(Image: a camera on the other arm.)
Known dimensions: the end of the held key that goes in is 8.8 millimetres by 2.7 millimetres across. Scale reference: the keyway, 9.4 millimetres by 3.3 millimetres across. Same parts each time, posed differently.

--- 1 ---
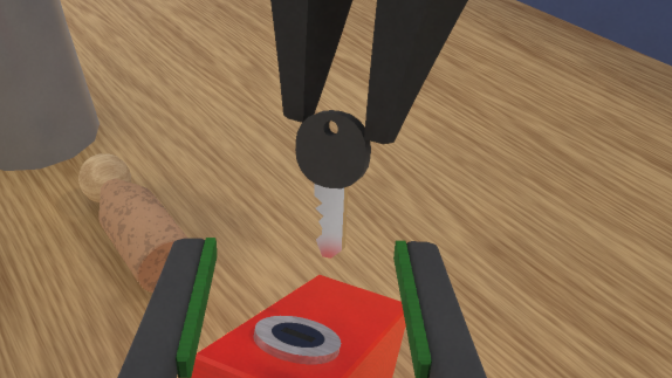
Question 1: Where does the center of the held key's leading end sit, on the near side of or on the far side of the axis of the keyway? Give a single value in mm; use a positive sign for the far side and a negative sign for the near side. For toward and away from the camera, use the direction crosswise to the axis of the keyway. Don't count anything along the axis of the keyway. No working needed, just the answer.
+11

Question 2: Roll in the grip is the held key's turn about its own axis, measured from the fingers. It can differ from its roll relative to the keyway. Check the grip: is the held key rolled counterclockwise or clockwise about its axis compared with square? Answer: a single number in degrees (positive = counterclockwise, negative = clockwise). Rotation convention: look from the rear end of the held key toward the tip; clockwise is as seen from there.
+5.4

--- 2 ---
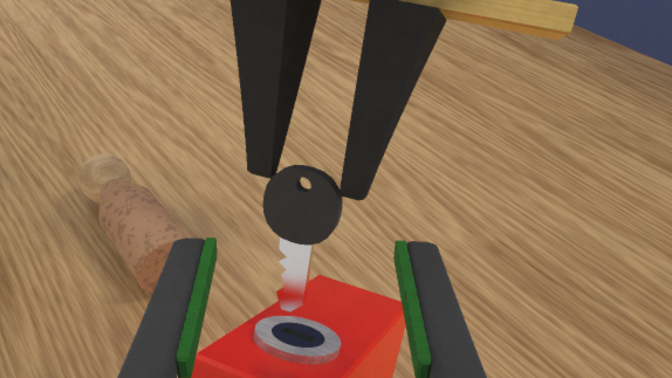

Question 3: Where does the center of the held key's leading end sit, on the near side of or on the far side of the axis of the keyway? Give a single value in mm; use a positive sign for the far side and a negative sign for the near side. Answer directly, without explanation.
+3

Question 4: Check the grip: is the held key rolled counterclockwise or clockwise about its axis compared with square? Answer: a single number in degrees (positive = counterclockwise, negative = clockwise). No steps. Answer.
-2.1

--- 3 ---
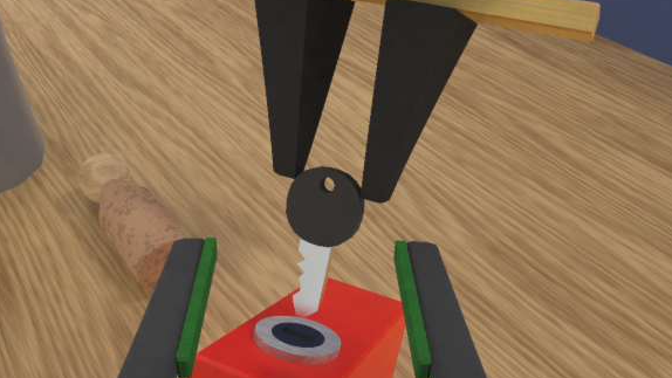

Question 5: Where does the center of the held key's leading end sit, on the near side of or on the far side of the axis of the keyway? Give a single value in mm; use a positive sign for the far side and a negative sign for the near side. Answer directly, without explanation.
0

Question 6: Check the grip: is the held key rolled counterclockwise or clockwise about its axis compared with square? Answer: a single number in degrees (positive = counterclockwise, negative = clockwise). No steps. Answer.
0.0

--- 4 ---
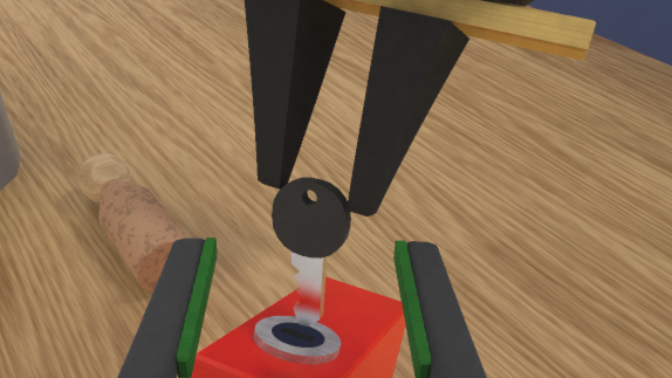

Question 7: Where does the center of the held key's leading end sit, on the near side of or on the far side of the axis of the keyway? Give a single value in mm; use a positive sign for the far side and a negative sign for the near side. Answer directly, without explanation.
0

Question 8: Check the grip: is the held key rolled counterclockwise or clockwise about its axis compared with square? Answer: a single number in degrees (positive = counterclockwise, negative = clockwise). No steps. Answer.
+0.7

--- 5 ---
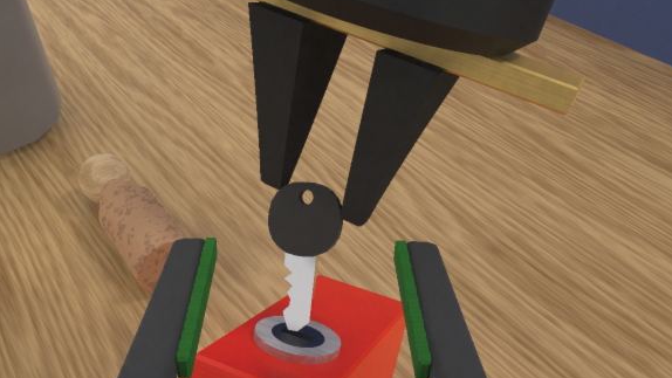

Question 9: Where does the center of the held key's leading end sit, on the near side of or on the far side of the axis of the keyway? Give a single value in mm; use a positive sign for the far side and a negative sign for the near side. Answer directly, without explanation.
+2

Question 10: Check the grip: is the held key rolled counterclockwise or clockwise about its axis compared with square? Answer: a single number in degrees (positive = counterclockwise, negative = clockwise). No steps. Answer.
+3.2

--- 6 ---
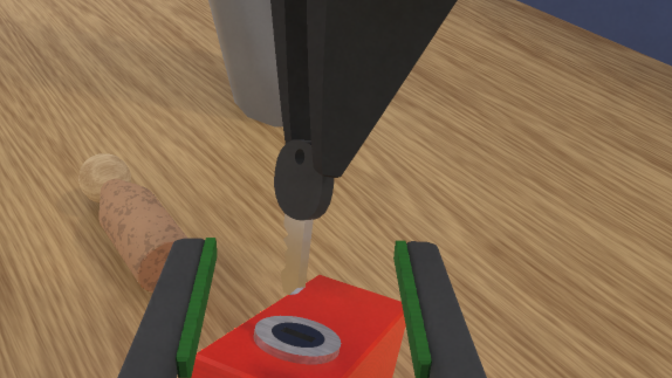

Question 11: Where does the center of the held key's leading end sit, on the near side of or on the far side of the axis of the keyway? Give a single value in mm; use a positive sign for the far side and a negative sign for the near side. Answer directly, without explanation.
-1

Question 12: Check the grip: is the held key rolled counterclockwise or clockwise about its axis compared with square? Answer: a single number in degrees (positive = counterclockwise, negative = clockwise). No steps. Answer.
+17.8

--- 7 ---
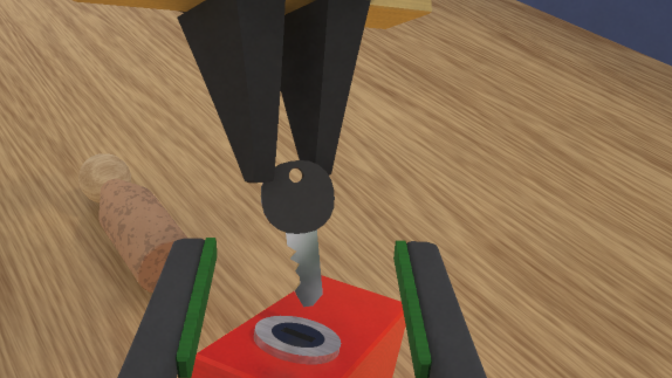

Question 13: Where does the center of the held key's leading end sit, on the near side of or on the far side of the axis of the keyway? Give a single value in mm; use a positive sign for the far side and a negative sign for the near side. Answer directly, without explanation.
+7

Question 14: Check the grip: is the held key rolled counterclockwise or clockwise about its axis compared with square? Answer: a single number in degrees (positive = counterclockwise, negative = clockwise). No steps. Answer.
-28.1
